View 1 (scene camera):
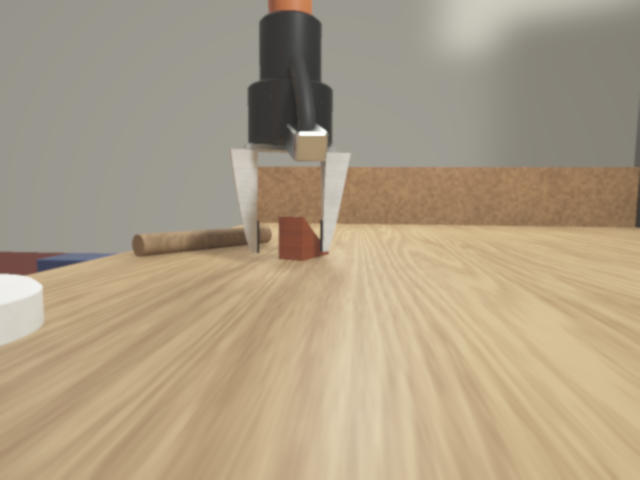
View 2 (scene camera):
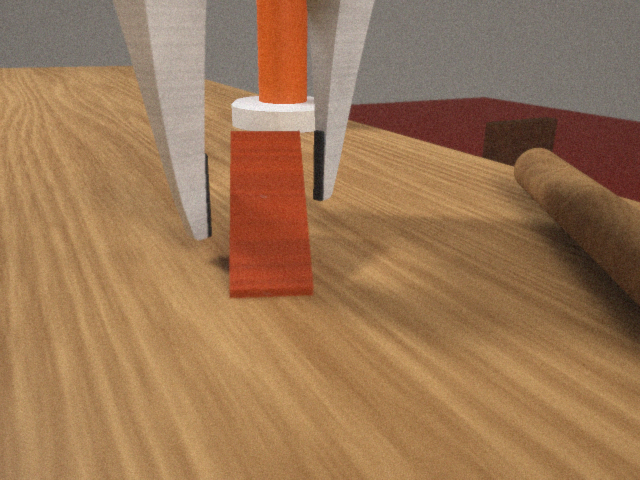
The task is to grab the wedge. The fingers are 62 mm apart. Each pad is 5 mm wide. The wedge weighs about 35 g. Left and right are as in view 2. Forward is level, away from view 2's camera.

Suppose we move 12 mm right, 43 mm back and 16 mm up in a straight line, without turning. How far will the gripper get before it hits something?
All the way
